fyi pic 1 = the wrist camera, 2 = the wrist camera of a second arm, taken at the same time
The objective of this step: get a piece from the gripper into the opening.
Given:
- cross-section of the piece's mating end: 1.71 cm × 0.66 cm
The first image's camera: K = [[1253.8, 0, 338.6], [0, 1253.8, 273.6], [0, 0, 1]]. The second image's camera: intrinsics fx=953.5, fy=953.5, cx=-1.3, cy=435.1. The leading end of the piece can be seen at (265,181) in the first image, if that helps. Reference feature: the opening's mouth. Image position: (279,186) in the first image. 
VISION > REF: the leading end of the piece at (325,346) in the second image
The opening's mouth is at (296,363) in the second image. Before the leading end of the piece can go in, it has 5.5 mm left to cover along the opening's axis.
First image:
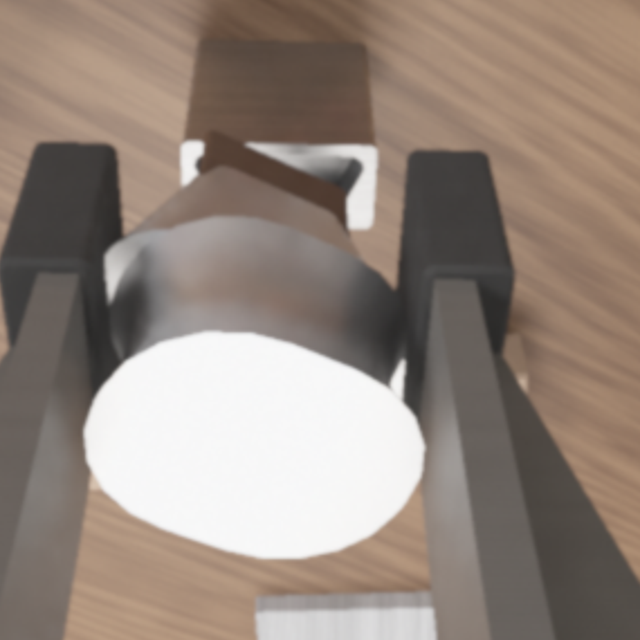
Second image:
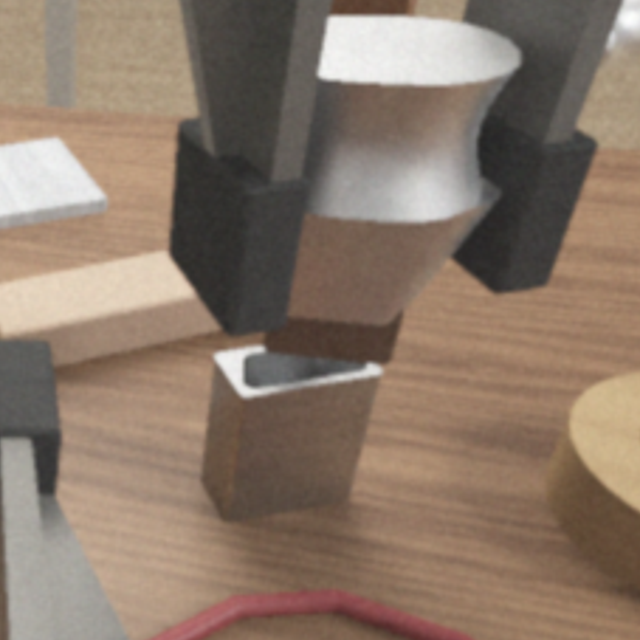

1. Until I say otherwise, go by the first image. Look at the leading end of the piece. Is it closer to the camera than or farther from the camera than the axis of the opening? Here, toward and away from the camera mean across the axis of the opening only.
Closer
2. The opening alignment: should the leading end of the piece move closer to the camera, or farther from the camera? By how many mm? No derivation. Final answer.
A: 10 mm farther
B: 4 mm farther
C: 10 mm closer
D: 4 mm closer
B
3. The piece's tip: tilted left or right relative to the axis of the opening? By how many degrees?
0 deg
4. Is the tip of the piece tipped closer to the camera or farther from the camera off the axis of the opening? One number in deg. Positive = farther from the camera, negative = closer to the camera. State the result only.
0
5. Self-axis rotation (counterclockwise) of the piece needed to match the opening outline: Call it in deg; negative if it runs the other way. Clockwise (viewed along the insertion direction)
27
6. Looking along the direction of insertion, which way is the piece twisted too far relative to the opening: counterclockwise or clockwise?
clockwise
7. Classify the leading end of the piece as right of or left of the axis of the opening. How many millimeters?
1 mm left
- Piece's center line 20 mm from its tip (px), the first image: (261,295)
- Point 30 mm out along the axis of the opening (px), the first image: (275,360)
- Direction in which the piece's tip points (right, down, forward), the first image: [-0.03, -0.61, 0.79]
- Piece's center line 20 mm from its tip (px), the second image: (352,216)
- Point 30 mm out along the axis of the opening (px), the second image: (332,171)
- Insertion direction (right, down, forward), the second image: [0.05, 0.77, 0.63]
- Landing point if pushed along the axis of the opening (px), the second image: (319,378)
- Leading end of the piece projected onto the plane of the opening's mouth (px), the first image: (266,154)
